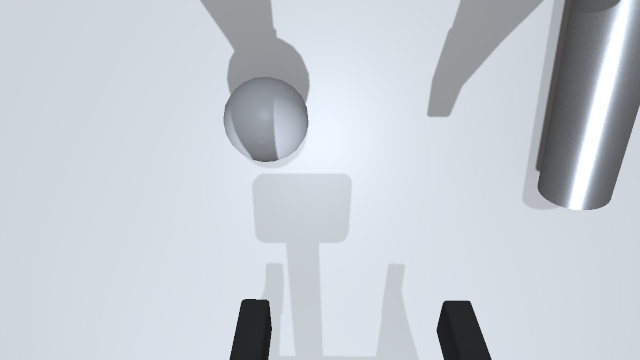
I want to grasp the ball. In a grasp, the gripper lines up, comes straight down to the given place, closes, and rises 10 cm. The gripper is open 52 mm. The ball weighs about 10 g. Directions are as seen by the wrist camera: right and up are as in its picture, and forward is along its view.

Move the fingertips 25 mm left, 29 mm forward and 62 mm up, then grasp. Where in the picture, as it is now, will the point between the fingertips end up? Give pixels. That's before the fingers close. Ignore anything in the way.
(282, 126)

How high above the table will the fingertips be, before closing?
18 mm

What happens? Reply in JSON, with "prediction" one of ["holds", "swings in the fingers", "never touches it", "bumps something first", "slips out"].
{"prediction": "holds"}
